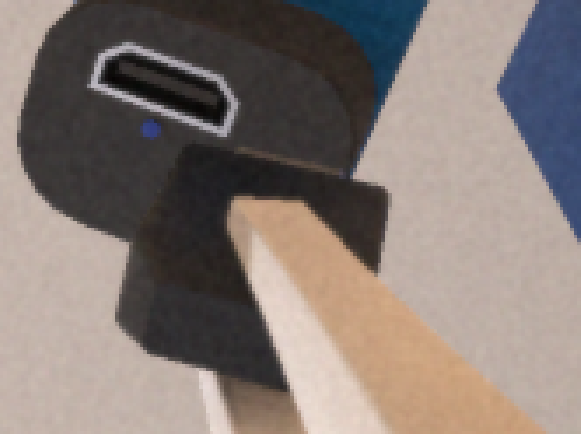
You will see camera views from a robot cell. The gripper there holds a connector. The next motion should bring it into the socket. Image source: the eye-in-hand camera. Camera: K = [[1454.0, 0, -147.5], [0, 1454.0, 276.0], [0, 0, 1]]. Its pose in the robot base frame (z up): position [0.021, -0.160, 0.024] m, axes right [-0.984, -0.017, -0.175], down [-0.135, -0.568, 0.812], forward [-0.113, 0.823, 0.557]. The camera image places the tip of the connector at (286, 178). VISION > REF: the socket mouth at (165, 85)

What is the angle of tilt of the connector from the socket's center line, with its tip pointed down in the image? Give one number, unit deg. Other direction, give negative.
5
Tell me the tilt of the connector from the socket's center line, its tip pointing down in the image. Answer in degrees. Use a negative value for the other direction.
5
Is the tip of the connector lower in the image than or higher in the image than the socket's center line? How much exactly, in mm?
Lower, 4.2 mm
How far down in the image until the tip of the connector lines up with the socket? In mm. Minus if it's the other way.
-4.2
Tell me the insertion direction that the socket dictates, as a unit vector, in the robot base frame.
[-0.45, 0.89, 0.00]
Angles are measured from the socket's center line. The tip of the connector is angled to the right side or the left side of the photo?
It is angled to the left side.
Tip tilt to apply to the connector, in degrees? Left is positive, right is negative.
-4°
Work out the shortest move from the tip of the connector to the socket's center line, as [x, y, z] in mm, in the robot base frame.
[13.9, 7.1, -1.2]
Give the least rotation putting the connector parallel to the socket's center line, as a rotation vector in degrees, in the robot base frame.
[-5, -3, 3]
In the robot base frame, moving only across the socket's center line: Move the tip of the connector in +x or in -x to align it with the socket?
+x
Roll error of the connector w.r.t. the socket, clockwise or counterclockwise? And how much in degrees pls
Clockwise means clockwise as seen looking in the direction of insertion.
Counterclockwise, 7 degrees
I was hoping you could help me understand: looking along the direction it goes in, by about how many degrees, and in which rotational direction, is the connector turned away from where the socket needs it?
7° counterclockwise
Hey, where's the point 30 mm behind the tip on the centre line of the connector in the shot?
(244, 295)
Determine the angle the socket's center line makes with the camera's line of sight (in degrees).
25 degrees
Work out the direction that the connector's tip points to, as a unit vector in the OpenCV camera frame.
[0.37, -0.38, 0.85]
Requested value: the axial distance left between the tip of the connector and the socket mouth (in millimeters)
8.5 mm
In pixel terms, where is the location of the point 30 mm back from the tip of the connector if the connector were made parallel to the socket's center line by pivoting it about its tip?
(215, 316)
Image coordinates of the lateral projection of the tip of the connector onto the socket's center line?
(144, 113)
